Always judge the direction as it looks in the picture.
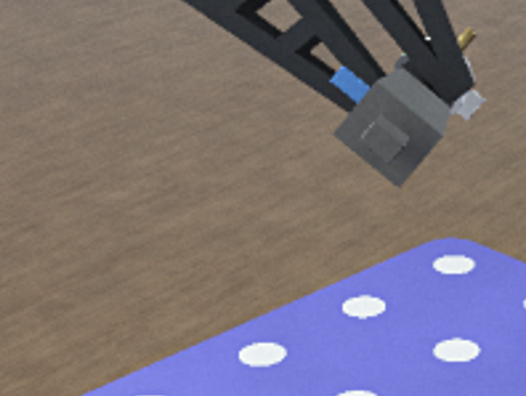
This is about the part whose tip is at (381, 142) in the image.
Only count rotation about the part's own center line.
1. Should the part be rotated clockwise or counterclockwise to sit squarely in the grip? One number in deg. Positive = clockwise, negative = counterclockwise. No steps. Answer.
+11
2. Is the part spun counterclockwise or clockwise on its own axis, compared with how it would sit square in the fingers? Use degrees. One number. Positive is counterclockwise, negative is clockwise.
+11
